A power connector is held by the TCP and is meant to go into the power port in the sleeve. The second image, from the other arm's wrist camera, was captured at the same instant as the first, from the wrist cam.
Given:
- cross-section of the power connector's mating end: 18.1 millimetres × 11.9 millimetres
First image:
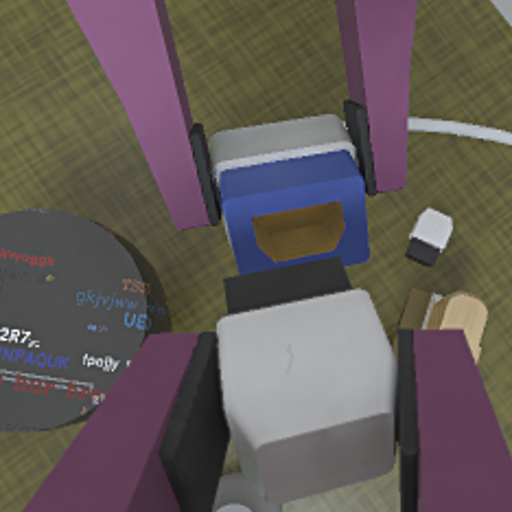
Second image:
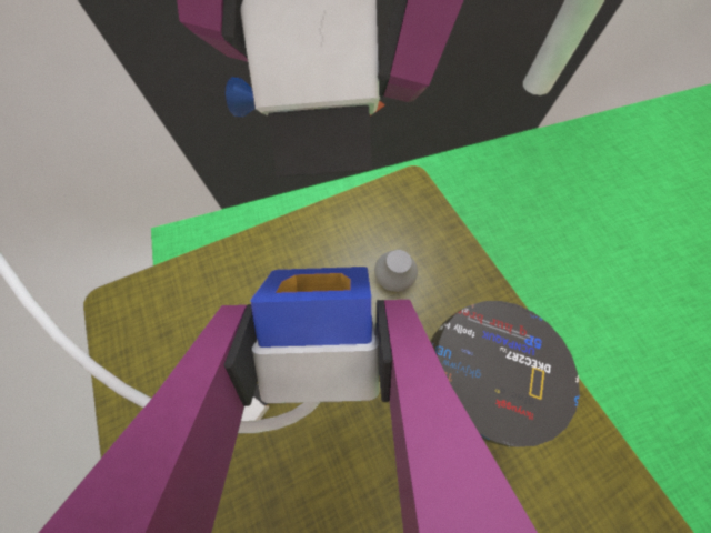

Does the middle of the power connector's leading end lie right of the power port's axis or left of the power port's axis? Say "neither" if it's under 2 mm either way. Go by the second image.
Right
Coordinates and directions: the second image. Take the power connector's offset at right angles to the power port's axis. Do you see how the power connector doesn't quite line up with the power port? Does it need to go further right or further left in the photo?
It needs to go further left.
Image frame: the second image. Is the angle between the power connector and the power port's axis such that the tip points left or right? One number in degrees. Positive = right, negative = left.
+1
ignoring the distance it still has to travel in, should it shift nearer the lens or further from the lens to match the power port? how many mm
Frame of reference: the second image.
further from the lens, 8.3 mm
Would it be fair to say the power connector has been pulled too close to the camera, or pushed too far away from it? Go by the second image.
pulled
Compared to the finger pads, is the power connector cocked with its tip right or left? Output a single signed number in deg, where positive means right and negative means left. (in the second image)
+17
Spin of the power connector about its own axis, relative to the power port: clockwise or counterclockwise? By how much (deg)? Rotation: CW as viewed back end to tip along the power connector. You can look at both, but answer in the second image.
Clockwise, 2°
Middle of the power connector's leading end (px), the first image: (286, 295)
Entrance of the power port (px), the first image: (301, 233)
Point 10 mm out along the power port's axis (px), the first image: (309, 261)
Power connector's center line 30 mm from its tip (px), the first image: (326, 448)
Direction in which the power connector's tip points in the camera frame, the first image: [-0.29, -0.57, 0.77]
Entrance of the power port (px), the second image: (315, 282)
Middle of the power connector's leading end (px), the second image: (327, 172)
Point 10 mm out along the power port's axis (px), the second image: (312, 245)
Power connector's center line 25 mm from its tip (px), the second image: (314, 26)
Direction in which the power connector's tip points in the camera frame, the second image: [0.07, 0.94, 0.33]
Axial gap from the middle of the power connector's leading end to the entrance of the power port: 2.75 cm
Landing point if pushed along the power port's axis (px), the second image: (335, 293)
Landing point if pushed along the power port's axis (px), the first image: (267, 207)
